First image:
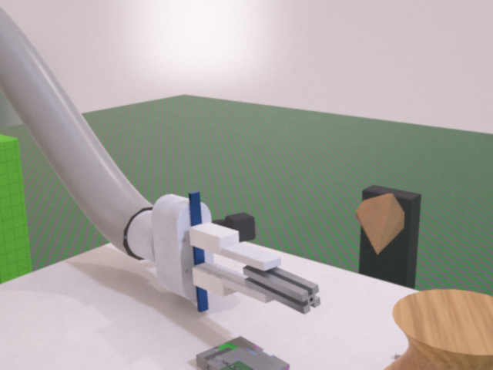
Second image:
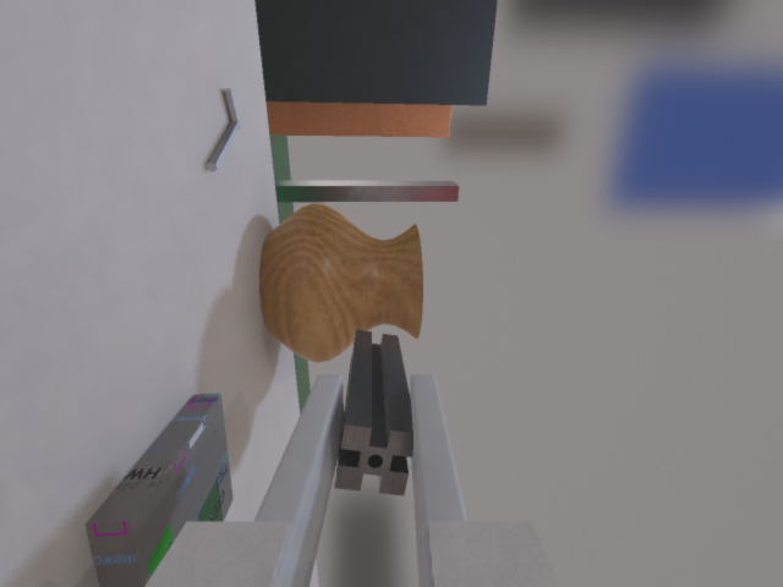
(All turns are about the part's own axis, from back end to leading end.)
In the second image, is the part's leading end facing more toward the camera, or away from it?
away
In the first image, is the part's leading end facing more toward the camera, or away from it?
toward
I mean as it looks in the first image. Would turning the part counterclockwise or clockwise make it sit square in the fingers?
clockwise
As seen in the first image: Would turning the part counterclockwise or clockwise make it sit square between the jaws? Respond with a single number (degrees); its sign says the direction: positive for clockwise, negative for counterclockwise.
10.2
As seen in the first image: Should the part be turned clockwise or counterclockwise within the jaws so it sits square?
clockwise
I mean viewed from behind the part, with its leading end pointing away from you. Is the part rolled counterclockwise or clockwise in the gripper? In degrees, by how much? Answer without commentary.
10.2 deg clockwise
